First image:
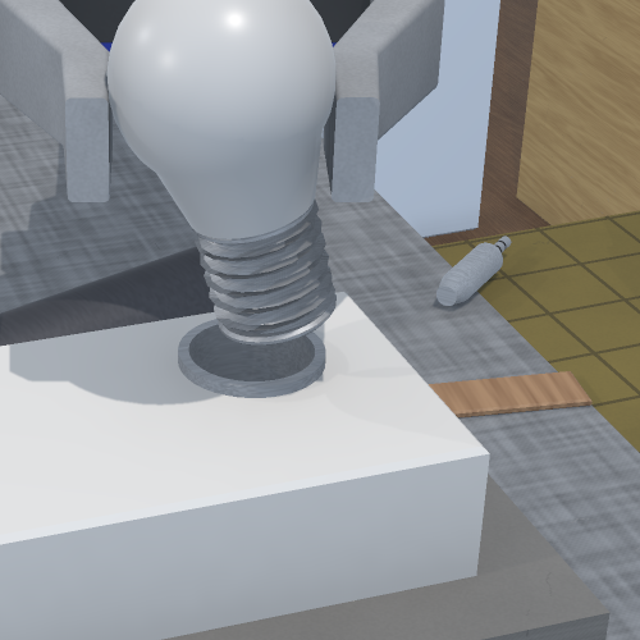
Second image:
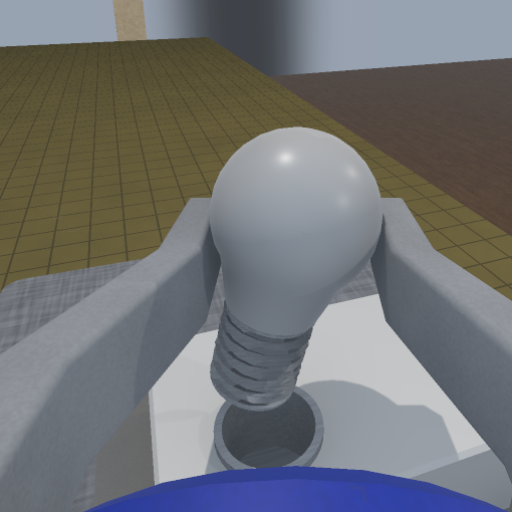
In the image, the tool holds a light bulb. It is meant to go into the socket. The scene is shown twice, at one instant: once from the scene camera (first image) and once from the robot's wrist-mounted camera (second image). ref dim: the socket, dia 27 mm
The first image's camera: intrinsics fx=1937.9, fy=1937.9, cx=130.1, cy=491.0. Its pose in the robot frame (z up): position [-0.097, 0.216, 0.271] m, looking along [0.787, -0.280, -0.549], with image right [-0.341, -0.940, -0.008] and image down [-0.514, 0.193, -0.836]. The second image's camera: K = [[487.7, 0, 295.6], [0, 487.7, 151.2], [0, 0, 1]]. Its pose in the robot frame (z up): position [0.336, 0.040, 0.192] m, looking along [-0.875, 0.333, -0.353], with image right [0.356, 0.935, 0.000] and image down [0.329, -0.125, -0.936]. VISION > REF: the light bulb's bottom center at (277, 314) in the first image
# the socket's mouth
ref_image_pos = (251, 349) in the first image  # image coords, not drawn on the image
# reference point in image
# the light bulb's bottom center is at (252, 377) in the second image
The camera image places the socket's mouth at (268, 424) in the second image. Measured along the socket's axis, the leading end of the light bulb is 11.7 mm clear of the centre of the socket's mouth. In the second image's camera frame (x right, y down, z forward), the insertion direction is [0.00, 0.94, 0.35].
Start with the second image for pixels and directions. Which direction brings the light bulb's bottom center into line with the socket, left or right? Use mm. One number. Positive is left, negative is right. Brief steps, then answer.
Bottom at (252, 377), socket at (268, 424)
Gap along the axis ≈ 11.7 mm
Pushed straight in, it lands at (253, 407)
Its miss has a component of 14.7 px left
Scale that way ≈ 3.42 px/mm
Offset = 14.7 / 3.42 = 4.3 mm
Final answer: -4.3
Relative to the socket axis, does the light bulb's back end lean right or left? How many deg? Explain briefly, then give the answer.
Bottom at (252, 377)
50 mm back along its center line: (292, 226)
If it were straight, that would be at (246, 225)
The difference has a component of 46.3 px right
At about 3.89 px/mm, that's 46.3 / 3.89 = 11.9 mm
Its back end leans asin(11.9 / 50) = 14° that way, so its bottom points left
Final answer: Right, 14°
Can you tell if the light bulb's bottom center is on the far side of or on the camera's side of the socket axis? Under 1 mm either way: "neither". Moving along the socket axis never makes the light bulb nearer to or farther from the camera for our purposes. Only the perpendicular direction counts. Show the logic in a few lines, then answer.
The second image: bottom at (252, 377), socket at (268, 424)
The first image: bottom at (277, 314), socket at (251, 349)
Let g be the gap along the axis, d the offset away from the second image's camera, and s the offset to the right in the second image
s ≈ -4.3 mm
In the second image it looks 12.2 mm out along the axis: 0.65 g + 0.76 d + 0.02 s = 12.2
In the first image it looks 7.6 mm out along the axis: 0.87 g - 0.48 d - 0.07 s = 7.6
Solving: g = 11.8 mm, d = 6.1 mm
Final answer: Far side
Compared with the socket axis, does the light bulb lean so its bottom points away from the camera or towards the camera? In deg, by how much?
Towards, 1°
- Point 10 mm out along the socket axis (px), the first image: (253, 308)
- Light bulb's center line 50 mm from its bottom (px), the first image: (225, 96)
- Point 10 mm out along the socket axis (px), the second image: (268, 397)
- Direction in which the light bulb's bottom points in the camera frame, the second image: [-0.24, 0.92, 0.30]
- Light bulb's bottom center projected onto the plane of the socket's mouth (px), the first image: (275, 363)
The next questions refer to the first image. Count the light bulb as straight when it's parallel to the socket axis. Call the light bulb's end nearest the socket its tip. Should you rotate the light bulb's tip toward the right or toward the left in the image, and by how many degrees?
Toward the left, 13°
